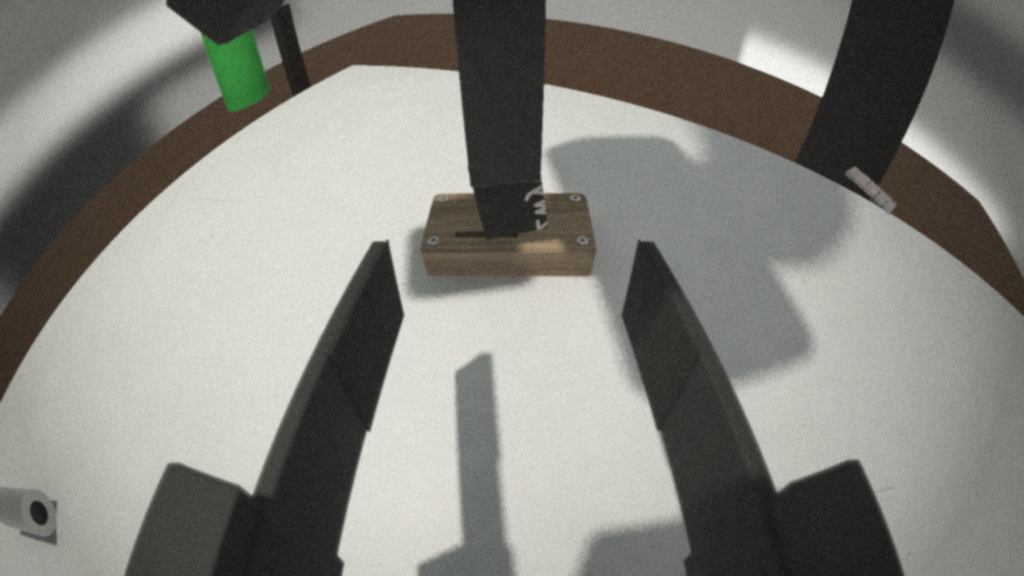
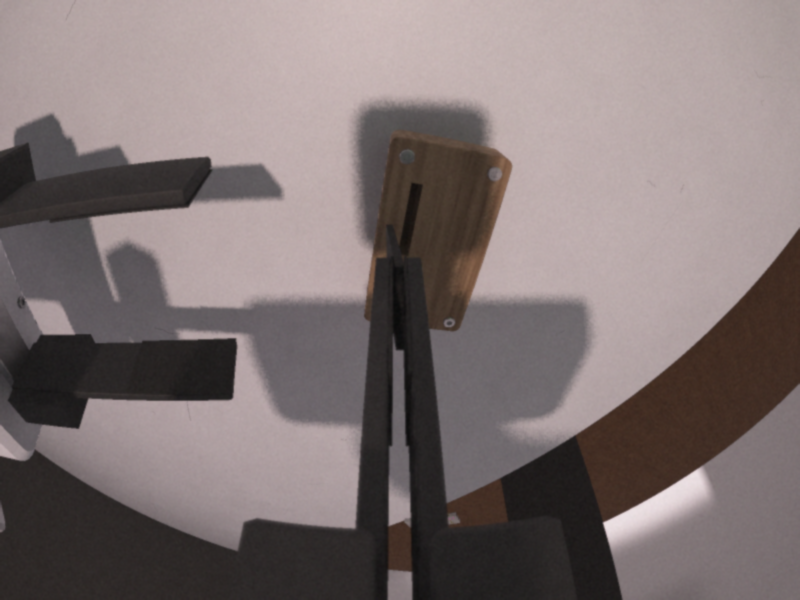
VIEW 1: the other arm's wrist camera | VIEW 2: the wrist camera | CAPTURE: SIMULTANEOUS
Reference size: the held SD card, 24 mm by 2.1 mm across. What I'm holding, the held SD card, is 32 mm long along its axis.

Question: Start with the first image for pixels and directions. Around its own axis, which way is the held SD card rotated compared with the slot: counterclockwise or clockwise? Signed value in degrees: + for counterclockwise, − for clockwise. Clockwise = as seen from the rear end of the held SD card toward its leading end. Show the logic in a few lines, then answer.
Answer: Across its leading end, its midline runs from (486, 239) to (547, 226)
Matched to the slot, that would run from (486, 235) to (547, 229)
So it's rolled about 9° counterclockwise
=> 9

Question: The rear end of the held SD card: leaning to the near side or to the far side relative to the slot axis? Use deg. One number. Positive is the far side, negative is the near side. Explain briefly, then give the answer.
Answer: If it were straight, the held SD card would be seen about 47° from end-on
It's seen about 51° from end-on
Its rear end leans 51 - 47 = 4° to the far side, so its leading end points to the near side
=> 4

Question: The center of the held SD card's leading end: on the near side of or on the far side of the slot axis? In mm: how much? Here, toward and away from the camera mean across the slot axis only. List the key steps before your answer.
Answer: The first image: leading end at (516, 232), slot at (486, 234)
The second image: leading end at (389, 260), slot at (409, 221)
Let g be the gap along the axis, d the offset away from the first image's camera, and s the offset to the right in the first image
s ≈ 12.0 mm
In the first image it looks -0.4 mm out along the axis: 0.73 g + 0.69 d - 0.04 s = -0.4
In the second image it looks -7.5 mm across the axis (right is positive): 0.98 d - 0.19 s = -7.5
Solving: g = 5.1 mm, d = -5.3 mm
=> Near side, 5.3 mm

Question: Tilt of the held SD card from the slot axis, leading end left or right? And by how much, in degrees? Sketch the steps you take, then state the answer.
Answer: Leading end at (516, 232)
20 mm back along its center line: (508, 189)
If it were straight, that would be at (516, 190)
The difference has a component of 7.7 px left
At about 2.88 px/mm, that's 7.7 / 2.88 = 2.7 mm
Its rear end leans asin(2.7 / 20) = 8° that way, so its leading end points right
=> Right, 8°
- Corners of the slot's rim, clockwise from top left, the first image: (455, 231), (517, 231), (517, 237), (454, 237)
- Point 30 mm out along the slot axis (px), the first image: (480, 172)
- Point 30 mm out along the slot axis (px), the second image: (414, 270)
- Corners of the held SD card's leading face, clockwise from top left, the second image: (385, 224), (392, 224), (393, 292), (387, 292)
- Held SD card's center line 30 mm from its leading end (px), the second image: (399, 307)
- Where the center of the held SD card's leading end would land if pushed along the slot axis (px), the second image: (389, 252)
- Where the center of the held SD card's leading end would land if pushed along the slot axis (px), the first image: (516, 241)
